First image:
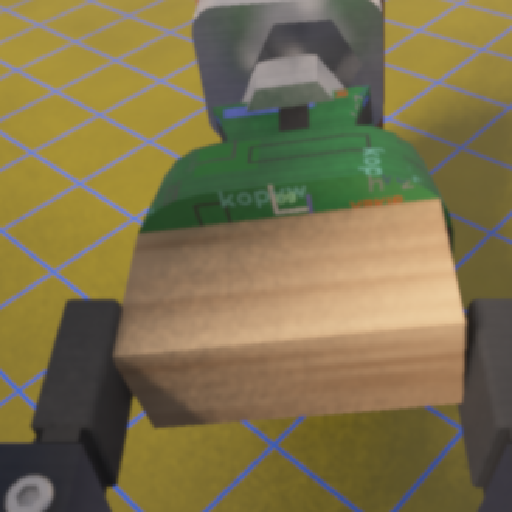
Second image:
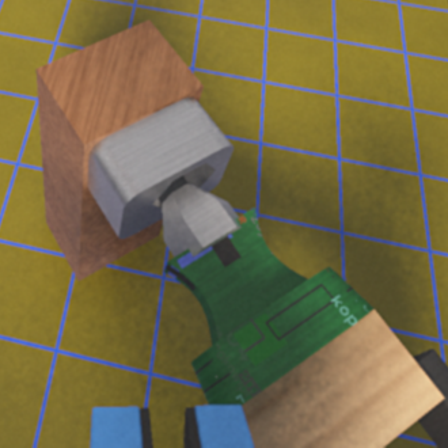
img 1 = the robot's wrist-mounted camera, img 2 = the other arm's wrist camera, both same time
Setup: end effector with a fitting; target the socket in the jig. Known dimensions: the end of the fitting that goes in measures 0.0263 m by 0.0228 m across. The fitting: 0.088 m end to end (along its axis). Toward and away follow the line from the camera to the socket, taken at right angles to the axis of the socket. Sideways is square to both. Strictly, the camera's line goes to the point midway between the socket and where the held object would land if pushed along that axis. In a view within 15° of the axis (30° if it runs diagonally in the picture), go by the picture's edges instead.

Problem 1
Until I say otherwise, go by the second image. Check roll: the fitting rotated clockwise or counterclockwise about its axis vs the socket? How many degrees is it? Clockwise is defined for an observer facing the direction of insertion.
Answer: counterclockwise, 4 deg
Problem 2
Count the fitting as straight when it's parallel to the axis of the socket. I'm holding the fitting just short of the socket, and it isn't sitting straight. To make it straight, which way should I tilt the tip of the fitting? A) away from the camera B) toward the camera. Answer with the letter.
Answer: A
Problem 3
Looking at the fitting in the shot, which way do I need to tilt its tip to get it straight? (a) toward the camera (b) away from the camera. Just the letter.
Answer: b
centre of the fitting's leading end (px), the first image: (294, 77)
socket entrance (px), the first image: (306, 68)
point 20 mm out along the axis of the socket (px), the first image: (305, 113)
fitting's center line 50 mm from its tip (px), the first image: (294, 218)
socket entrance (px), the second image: (184, 186)
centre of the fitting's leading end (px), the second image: (177, 194)
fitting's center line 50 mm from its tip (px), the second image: (271, 329)
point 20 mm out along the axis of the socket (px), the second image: (220, 236)
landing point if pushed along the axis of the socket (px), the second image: (177, 193)
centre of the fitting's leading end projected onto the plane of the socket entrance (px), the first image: (294, 76)
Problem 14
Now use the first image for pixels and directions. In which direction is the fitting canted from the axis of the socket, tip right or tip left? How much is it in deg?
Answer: left, 1 deg
